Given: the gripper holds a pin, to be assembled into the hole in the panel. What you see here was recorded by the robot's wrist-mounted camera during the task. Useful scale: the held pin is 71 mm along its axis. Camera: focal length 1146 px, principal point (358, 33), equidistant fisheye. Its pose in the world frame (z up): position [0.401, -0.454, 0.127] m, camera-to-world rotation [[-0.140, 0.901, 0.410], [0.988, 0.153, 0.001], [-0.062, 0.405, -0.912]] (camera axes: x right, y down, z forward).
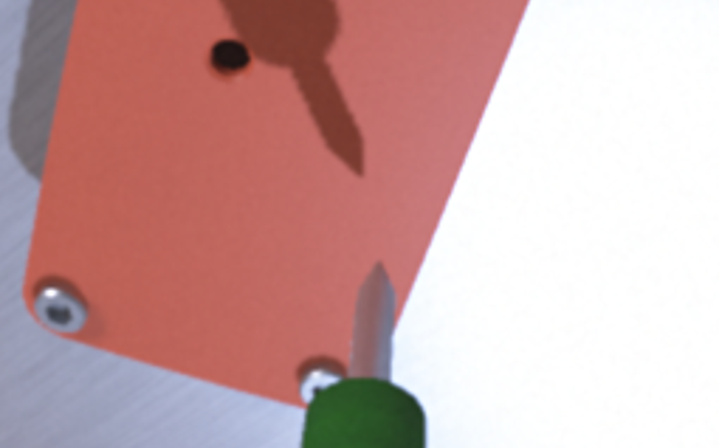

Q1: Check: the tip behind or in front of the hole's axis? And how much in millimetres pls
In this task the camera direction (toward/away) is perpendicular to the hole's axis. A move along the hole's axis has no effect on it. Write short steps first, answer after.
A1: Tip at (379, 262), hole at (229, 59)
Gap along the axis ≈ 8.3 mm
Pushed straight in, it lands at (382, 220)
Its miss has a component of 126.5 px away from the viewer
Scale that way ≈ 7.89 px/mm
Offset = 126.5 / 7.89 = 16.0 mm
=> behind, 16.0 mm
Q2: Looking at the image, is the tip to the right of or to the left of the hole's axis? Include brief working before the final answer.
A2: Tip at (379, 262), hole at (229, 59)
Gap along the axis ≈ 8.3 mm
Pushed straight in, it lands at (382, 220)
Its miss has a component of 183.1 px to the right
Scale that way ≈ 9.13 px/mm
Offset = 183.1 / 9.13 = 20.1 mm
=> right
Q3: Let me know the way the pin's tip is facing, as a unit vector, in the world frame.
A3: [0.00, 0.00, -1.00]
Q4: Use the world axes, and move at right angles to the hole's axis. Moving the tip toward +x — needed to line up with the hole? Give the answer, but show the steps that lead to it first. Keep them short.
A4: Move to the right ≈ -20.1 mm, along [0.06, 1.00, 0.00]
Move away from the viewer ≈ -16.0 mm, along [1.00, -0.06, 0.00]
x: -20.1 × 0.06 + -16.0 × 1.0 = -17.2 mm
=> no
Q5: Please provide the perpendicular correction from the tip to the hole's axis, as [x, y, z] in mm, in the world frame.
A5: [-17.1, -19.1, 0.0]
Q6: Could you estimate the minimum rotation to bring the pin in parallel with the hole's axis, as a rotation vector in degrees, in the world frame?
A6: [0, 0, 0]
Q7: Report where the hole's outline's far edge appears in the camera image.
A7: (226, 78)
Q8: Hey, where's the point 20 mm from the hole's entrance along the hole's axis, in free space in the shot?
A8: (193, 153)
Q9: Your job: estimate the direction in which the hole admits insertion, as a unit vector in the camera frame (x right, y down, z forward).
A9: [0.06, -0.41, 0.91]
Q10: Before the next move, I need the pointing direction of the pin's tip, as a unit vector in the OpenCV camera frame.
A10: [0.06, -0.40, 0.91]
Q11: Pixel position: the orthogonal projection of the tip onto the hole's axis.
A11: (215, 95)
